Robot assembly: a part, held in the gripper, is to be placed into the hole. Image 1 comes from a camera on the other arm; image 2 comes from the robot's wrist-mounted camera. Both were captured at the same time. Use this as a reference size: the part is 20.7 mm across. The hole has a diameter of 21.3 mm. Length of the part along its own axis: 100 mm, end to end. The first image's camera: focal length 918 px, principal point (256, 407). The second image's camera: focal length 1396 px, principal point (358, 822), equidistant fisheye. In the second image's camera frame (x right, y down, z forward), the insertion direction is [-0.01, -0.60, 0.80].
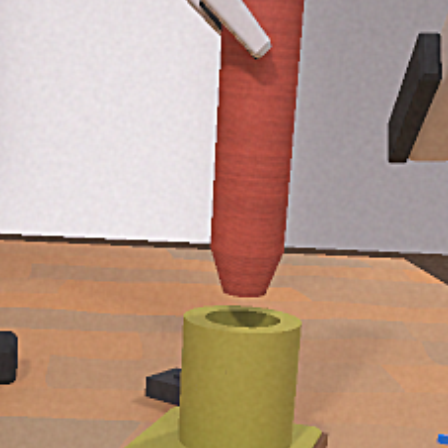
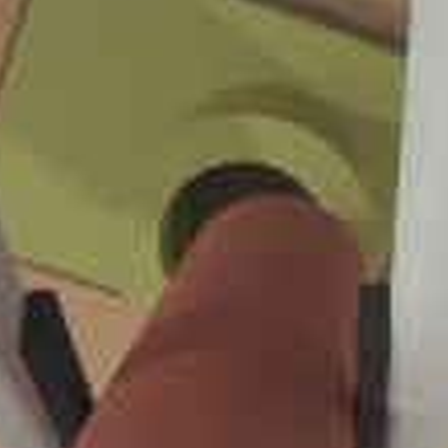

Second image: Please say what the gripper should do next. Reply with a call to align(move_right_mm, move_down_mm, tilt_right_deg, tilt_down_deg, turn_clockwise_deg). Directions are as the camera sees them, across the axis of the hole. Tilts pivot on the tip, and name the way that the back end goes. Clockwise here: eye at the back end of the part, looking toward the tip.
align(-5.4, -0.5, 2, 0, 0)
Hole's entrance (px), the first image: (242, 318)
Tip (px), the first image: (244, 292)
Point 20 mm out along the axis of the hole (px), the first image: (247, 246)
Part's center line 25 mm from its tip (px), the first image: (250, 202)
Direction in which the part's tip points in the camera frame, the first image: [-0.07, 0.93, 0.35]
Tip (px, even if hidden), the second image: (284, 257)
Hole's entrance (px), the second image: (242, 243)
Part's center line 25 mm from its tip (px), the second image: (266, 312)
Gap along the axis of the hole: 6 mm
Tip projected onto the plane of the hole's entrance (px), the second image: (285, 246)
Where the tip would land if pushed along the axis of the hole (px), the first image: (242, 314)
